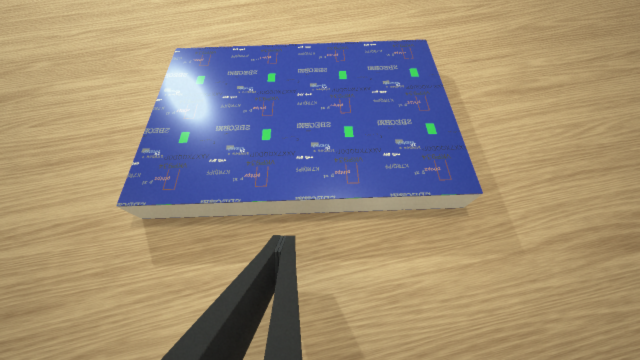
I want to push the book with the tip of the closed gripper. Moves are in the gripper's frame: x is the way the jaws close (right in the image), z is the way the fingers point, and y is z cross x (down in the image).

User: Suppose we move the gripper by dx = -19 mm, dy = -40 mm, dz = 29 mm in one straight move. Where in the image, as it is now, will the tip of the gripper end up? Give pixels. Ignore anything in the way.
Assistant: (261, 175)

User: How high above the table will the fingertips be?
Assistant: 17 mm

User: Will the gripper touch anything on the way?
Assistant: Yes

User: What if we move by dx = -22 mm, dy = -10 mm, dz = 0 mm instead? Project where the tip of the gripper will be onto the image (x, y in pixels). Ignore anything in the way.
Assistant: (244, 236)
